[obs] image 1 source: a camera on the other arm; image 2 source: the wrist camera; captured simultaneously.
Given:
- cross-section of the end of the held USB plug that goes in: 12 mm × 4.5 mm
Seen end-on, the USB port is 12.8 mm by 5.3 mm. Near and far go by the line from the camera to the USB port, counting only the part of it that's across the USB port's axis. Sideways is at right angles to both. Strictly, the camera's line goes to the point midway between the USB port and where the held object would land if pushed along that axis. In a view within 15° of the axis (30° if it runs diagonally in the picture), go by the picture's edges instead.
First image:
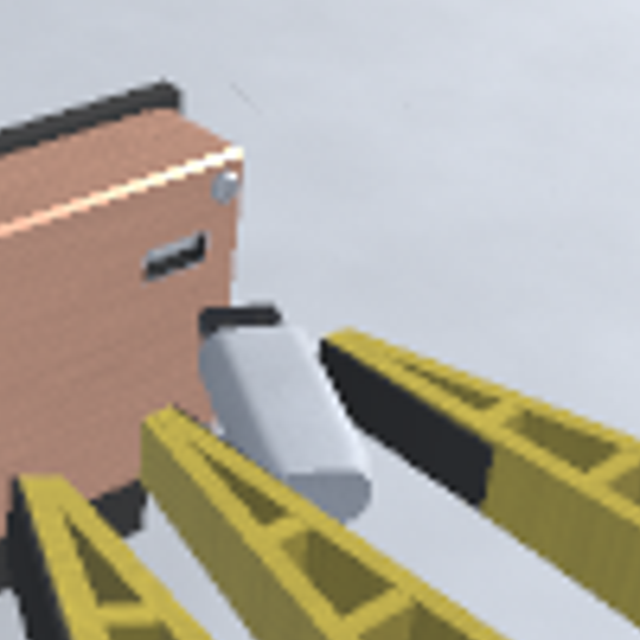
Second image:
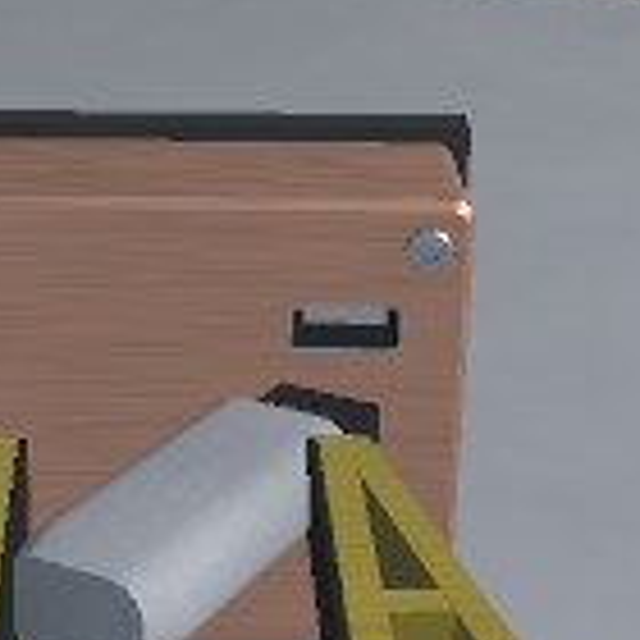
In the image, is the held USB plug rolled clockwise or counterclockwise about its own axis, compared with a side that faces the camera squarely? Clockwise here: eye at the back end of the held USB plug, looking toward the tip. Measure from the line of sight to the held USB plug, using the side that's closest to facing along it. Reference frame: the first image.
Clockwise
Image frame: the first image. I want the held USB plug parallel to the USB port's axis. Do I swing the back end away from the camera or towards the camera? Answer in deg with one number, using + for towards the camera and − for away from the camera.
-27
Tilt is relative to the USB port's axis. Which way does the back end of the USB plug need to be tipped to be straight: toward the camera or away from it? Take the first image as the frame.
The back end needs to be tipped away from the camera.
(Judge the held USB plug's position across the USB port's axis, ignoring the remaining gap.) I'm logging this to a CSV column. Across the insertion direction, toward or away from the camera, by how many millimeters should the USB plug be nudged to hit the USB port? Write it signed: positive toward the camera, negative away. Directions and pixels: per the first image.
-2.2
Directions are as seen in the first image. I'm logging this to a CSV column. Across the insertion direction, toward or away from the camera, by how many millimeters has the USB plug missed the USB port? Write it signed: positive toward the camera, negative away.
2.2
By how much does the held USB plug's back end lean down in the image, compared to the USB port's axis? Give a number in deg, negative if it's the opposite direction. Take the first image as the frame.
+15
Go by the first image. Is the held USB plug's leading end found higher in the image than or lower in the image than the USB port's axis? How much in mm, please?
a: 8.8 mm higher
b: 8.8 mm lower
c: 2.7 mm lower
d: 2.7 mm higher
c
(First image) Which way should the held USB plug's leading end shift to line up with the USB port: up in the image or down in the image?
Up
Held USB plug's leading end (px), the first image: [236, 318]
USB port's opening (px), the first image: [175, 257]
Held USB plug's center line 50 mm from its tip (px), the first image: [314, 490]
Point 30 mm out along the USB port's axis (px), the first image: [301, 340]
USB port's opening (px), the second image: [345, 328]
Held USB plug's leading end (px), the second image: [329, 411]
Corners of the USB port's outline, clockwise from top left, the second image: [292, 307], [401, 308], [398, 348], [290, 347]
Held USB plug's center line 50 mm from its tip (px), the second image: [84, 603]
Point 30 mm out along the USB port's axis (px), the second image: [372, 459]
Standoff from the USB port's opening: 18.9 mm
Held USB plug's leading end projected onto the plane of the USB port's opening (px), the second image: [316, 333]
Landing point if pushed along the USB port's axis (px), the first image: [159, 266]
